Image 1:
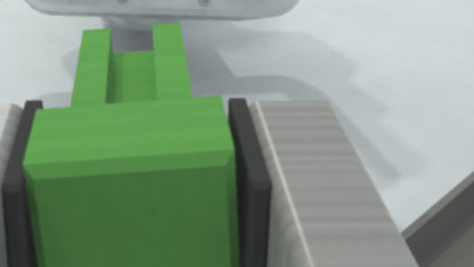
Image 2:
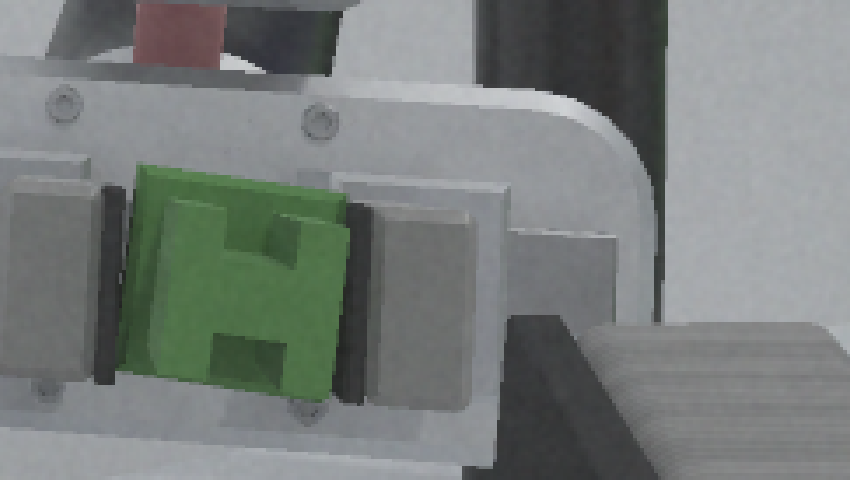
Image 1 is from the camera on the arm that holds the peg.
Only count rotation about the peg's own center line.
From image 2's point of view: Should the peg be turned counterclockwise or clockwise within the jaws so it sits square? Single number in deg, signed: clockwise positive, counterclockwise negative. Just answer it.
-4
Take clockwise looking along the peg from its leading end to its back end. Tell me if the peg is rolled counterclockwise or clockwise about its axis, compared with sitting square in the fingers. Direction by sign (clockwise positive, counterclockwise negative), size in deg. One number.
4
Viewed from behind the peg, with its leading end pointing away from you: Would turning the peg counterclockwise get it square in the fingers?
No
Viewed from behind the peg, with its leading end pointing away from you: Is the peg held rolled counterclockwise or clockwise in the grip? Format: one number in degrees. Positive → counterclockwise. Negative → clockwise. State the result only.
4
